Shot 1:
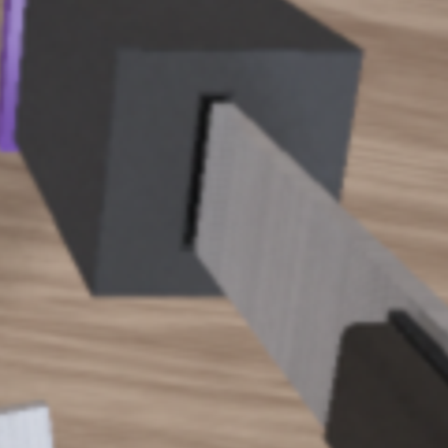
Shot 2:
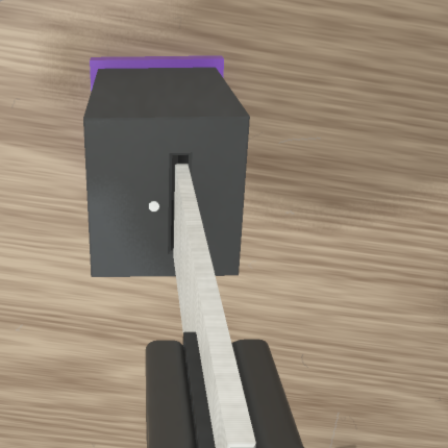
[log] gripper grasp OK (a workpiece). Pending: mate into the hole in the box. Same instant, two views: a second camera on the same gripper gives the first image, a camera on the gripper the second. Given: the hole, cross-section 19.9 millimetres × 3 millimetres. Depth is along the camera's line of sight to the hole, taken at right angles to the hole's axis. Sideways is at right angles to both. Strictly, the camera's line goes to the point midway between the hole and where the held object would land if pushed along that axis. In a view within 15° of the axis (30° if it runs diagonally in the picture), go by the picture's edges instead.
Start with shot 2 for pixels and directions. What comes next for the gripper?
It's lined up and straight, so guide it straight in.
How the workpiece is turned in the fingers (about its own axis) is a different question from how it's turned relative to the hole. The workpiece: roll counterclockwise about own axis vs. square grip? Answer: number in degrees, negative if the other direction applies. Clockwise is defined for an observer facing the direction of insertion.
0
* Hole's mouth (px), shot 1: [205, 172]
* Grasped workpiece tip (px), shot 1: [212, 178]
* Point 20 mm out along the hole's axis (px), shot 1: [275, 255]
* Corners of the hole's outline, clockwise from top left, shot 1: [202, 95], [227, 95], [208, 246], [184, 246]
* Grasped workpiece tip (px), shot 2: [180, 211]
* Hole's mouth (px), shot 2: [179, 205]
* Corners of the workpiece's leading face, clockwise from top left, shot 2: [175, 163], [187, 163], [185, 256], [173, 256]
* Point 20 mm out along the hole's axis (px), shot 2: [188, 254]
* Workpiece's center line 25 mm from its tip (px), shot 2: [192, 280]
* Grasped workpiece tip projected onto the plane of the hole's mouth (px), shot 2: [179, 207]
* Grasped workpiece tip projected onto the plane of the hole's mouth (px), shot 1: [205, 170]
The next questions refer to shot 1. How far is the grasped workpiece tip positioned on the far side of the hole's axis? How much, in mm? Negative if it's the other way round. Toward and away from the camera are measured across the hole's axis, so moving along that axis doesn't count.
0
